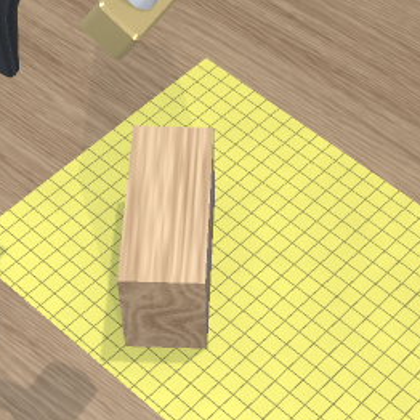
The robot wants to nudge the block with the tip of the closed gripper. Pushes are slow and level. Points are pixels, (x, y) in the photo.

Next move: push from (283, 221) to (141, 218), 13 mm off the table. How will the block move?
It slides, and turns counterclockwise by about 50° (seen from above).
